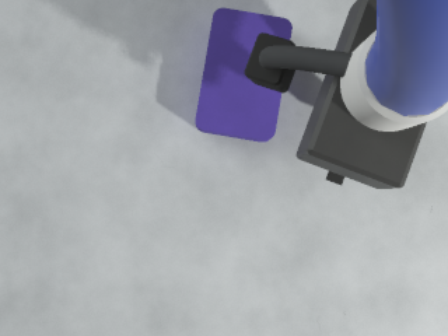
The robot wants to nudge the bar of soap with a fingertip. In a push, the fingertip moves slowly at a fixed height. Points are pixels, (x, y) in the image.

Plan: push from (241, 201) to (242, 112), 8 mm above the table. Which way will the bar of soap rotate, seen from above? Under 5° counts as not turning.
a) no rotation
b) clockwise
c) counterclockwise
a
